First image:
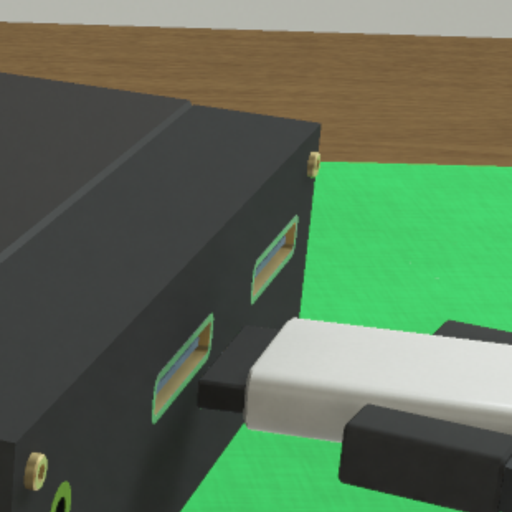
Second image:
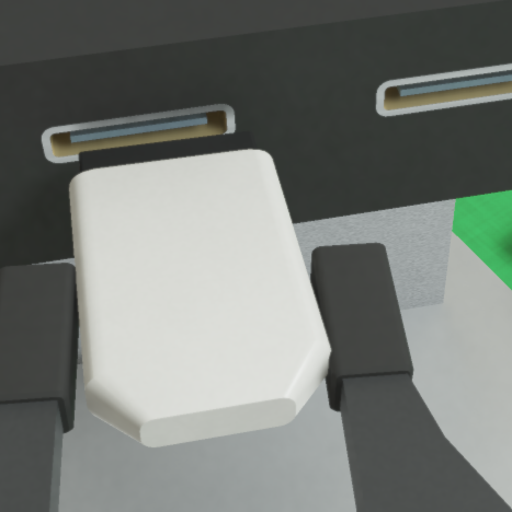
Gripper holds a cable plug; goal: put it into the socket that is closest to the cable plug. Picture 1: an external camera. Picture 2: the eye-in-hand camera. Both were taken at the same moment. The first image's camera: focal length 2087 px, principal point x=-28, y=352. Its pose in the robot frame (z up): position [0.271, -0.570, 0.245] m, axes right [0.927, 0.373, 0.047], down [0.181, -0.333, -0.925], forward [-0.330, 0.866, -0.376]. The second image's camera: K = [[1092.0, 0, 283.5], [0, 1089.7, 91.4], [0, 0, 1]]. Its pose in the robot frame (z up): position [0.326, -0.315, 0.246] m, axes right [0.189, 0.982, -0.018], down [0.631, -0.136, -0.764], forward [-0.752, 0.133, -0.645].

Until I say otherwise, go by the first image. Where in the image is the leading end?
x=221, y=364

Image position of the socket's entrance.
x=183, y=366

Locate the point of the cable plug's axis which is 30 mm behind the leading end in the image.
x=443, y=394

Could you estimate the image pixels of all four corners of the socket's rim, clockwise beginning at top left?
x=211, y=319, x=208, y=351, x=153, y=417, x=156, y=383

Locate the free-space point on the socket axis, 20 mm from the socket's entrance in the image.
x=328, y=394

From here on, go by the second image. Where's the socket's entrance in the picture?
x=140, y=133

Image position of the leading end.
x=167, y=150

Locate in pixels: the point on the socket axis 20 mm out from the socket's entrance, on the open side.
x=153, y=232

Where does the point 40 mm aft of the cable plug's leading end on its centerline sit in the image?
x=208, y=368

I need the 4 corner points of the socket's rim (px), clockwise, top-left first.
x=48, y=133, x=226, y=109, x=227, y=133, x=53, y=157

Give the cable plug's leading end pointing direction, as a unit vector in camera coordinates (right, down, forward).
[-0.20, -0.59, 0.78]

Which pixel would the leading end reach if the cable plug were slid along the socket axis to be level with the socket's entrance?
x=163, y=131

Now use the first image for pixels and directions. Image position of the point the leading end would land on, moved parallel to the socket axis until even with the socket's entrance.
x=190, y=359

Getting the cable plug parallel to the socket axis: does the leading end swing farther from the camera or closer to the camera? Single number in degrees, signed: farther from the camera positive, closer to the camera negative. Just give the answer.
0

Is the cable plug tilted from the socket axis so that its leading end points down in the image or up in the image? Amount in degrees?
down, 3 degrees

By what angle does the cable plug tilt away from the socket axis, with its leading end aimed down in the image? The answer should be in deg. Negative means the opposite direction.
3

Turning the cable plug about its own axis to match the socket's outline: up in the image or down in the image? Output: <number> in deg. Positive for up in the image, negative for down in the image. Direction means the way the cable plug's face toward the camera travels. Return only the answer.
-2

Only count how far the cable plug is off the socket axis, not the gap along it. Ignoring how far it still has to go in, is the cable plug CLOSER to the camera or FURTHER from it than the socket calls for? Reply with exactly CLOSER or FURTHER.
FURTHER

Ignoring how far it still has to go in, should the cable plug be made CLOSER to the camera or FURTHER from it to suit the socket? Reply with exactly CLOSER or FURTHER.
CLOSER
